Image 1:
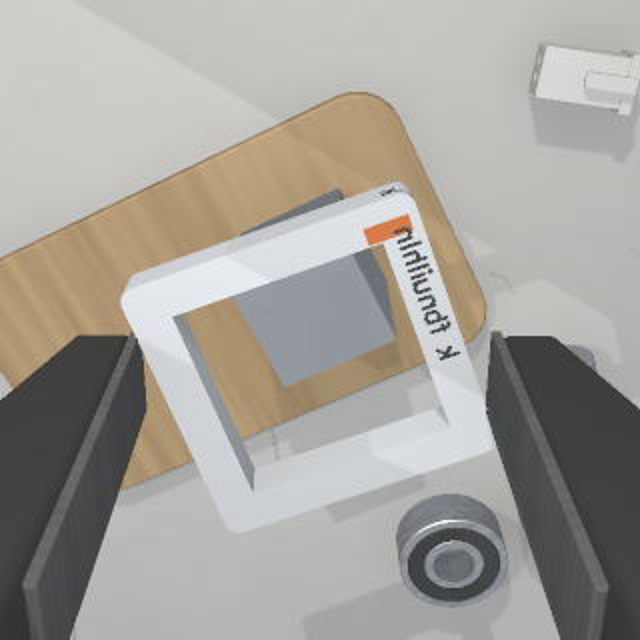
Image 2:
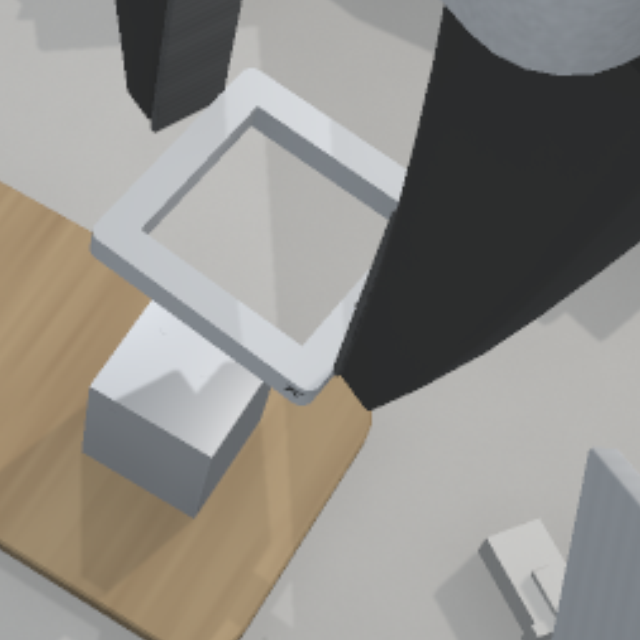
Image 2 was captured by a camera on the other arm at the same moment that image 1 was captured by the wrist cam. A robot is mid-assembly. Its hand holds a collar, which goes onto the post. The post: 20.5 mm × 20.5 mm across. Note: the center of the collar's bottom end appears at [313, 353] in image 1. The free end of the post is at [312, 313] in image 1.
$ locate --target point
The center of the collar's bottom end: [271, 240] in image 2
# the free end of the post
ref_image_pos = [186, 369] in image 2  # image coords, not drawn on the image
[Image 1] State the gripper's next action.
Swing the collar's back end 2 degrees to the left, pivoting on its leading end. Roll it 6 degrees anticlockwise, as seen from its back end. Move the collar 9.5 mm away from the viewer. Then guide it straight on.
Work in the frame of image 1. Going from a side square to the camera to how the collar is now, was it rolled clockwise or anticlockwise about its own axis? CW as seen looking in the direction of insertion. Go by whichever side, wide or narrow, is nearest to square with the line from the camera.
Anticlockwise
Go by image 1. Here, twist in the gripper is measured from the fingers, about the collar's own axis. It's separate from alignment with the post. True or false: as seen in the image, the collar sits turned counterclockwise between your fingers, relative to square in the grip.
True
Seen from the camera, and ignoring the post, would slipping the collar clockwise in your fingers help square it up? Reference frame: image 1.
Yes
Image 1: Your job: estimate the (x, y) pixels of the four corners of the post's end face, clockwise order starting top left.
[226, 286], [342, 234], [396, 339], [284, 387]
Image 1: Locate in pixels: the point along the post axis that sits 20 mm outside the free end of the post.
[310, 380]
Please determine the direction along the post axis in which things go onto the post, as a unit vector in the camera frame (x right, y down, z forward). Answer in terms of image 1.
[0.01, -0.31, 0.95]
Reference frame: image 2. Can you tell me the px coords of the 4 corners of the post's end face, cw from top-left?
[162, 285], [282, 352], [211, 457], [89, 386]
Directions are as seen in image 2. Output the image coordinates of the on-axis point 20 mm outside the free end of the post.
[201, 302]
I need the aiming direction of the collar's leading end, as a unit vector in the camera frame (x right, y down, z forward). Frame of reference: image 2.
[-0.01, 0.45, 0.89]
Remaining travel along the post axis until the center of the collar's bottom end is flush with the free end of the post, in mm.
29.3 mm
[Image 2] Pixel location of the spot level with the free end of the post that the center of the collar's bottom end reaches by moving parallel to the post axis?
[242, 343]
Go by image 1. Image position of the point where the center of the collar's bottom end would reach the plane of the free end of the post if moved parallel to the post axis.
[315, 259]
